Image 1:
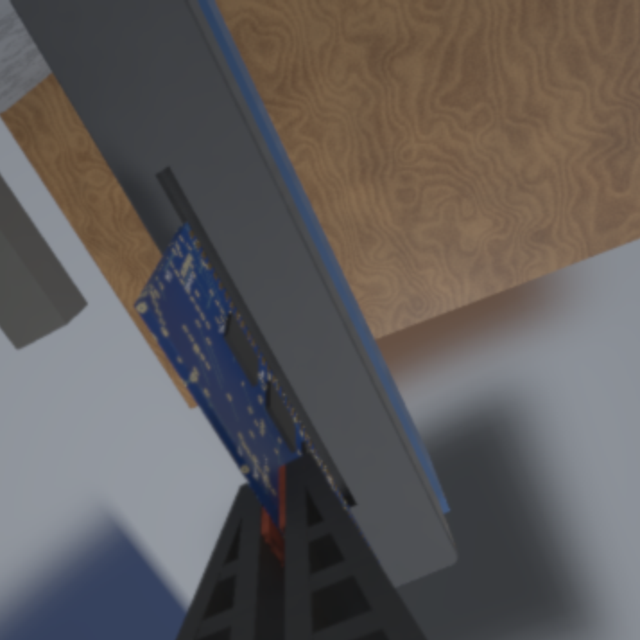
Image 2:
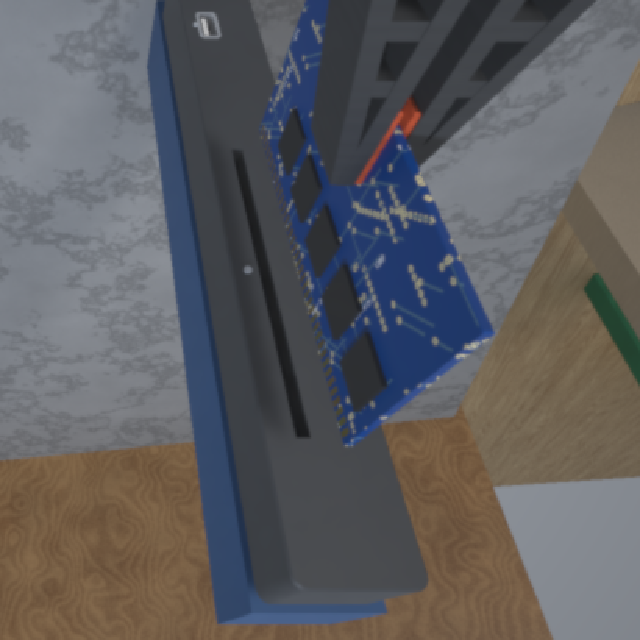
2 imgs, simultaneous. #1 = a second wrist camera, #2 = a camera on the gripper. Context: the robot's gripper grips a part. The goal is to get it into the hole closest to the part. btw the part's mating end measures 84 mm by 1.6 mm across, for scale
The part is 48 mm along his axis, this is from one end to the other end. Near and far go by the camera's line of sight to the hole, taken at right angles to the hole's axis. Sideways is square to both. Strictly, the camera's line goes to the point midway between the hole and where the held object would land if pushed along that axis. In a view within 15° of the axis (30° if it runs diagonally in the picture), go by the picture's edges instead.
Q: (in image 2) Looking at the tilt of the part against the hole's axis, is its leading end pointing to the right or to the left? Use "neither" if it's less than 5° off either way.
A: neither

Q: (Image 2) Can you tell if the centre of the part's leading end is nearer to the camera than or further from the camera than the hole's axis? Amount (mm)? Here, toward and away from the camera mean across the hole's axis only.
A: 5.3 mm nearer
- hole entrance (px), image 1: (269, 361)
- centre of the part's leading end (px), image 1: (293, 417)
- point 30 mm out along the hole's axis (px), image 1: (267, 418)
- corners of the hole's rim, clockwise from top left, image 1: (156, 177), (170, 168), (356, 503), (345, 508)
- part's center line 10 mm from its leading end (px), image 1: (294, 439)
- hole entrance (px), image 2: (264, 270)
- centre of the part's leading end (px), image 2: (297, 260)
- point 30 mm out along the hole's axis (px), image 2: (300, 198)
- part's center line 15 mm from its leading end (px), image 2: (319, 221)
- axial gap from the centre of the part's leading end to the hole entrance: 16.6 mm
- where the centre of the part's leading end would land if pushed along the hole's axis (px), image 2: (277, 295)
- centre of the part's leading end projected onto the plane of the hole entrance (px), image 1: (292, 386)

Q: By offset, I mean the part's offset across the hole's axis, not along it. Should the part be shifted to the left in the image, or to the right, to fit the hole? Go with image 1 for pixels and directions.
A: It should be shifted to the left.

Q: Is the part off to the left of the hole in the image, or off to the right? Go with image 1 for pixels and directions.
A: It's off to the right.
